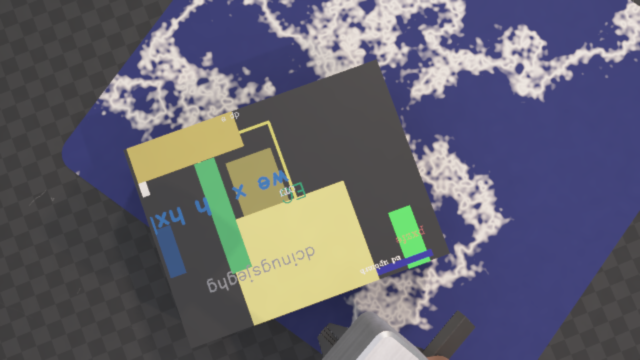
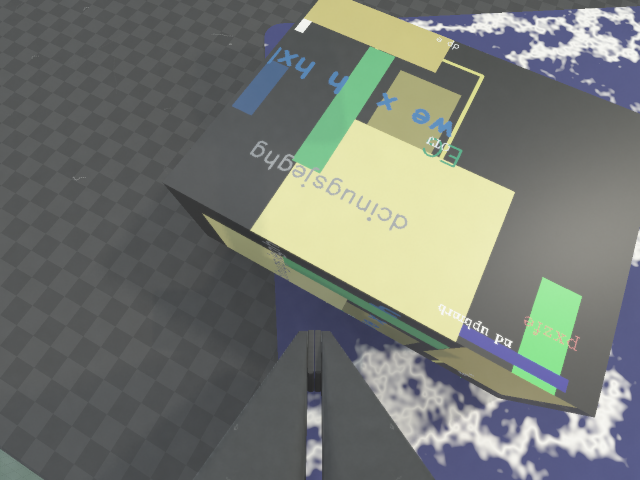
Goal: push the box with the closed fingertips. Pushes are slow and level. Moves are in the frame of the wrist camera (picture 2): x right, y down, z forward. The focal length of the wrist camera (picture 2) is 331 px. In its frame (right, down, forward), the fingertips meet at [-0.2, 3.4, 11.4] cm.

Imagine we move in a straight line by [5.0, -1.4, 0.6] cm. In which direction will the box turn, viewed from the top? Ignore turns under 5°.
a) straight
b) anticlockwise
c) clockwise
b

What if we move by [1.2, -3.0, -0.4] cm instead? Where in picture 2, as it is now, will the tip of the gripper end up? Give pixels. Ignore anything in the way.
[350, 252]
